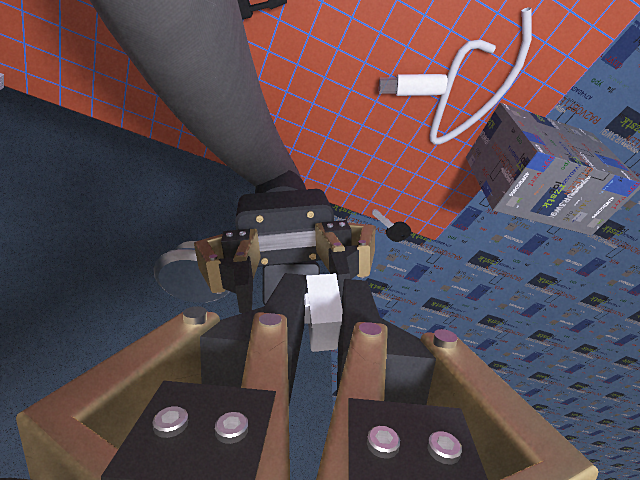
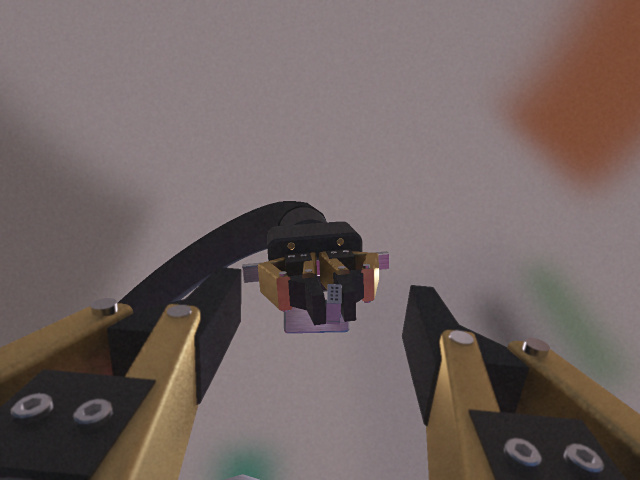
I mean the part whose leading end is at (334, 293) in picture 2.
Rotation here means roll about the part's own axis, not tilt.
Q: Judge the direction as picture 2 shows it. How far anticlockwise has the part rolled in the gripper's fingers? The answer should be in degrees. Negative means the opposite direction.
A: -12

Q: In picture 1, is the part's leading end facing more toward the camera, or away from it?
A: Away
